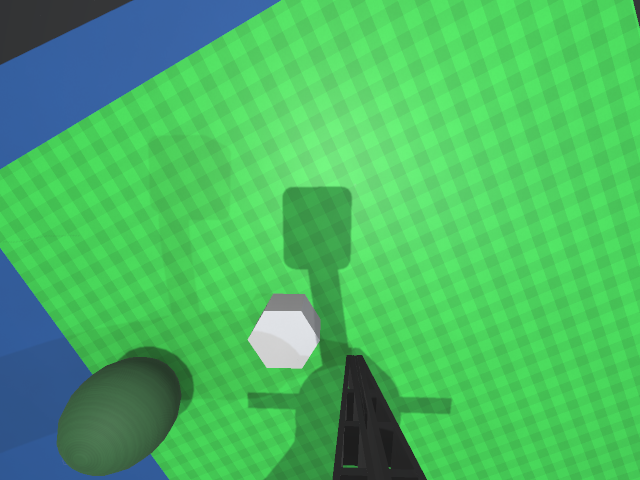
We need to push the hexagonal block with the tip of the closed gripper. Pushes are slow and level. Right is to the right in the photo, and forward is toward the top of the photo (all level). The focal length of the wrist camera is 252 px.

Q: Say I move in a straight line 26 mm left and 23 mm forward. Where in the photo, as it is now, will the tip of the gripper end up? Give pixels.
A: (308, 326)

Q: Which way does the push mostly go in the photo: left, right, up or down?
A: left

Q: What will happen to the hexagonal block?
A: It slides, and turns counterclockwise by about 30° (seen from above).

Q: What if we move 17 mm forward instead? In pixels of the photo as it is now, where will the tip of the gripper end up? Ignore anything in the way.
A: (354, 336)

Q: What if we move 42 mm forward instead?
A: (355, 295)
